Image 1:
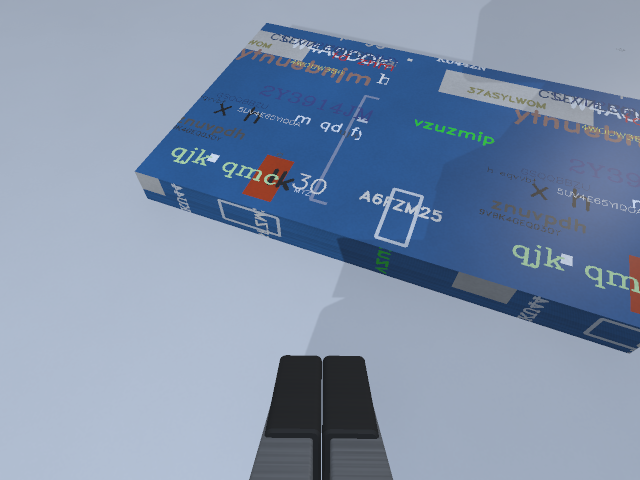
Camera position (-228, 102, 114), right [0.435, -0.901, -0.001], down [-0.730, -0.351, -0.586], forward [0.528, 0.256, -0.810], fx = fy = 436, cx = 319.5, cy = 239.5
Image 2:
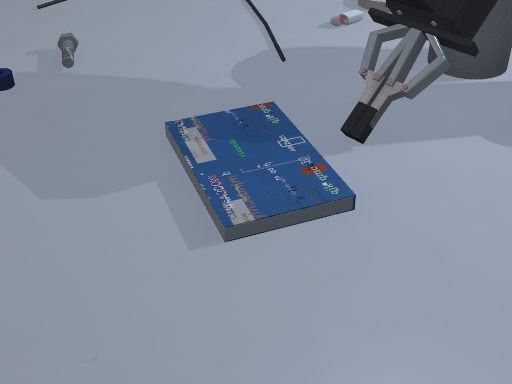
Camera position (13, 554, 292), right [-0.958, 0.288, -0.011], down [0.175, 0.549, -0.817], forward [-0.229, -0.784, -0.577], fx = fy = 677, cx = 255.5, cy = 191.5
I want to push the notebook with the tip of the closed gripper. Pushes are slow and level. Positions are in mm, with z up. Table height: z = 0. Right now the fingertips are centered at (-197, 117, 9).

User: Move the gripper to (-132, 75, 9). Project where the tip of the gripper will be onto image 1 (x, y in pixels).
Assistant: (546, 242)

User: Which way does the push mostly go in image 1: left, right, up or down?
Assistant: right

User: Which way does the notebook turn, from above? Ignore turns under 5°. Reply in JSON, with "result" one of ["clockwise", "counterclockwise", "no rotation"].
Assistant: {"result": "counterclockwise"}

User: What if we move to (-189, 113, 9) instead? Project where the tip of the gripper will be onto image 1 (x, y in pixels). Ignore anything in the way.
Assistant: (351, 357)

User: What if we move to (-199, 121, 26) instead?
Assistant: (300, 351)
